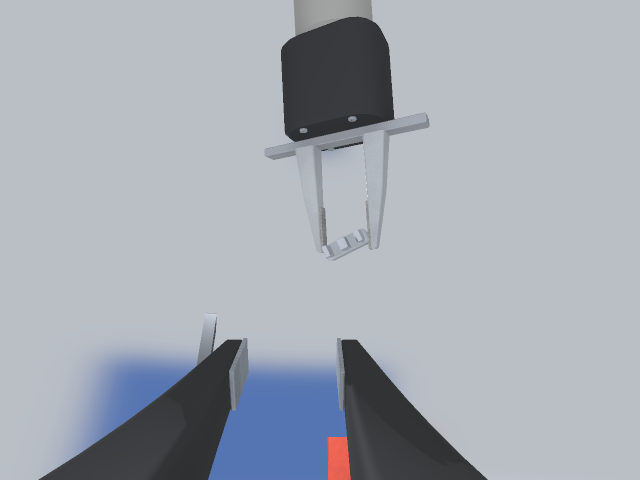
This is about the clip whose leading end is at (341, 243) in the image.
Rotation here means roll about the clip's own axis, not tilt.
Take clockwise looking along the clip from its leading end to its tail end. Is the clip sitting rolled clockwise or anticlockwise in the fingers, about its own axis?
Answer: anticlockwise
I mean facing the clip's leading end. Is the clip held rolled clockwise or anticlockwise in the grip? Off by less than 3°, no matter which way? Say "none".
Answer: anticlockwise
